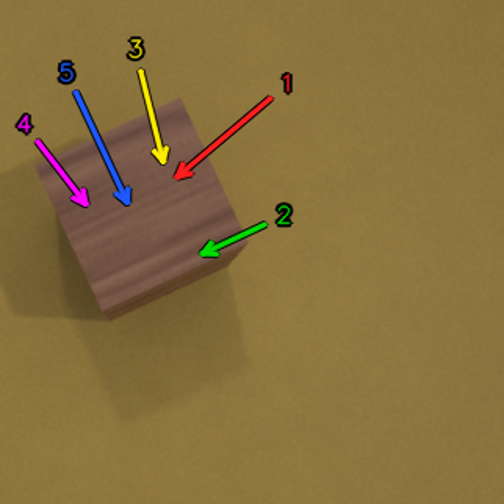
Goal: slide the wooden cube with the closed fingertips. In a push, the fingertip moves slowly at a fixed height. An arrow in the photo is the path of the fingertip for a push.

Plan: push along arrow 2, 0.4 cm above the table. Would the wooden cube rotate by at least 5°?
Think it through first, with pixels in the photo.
The push goes from (264, 224) to (202, 253).
In the photo, it goes mostly left.
The center of mass is at (141, 221). Projected to the push's height, it's at (141, 233).
The push's line passes below the center of mass.
Pushing left, below the center of mass, turns it clockwise.
Answer: Yes
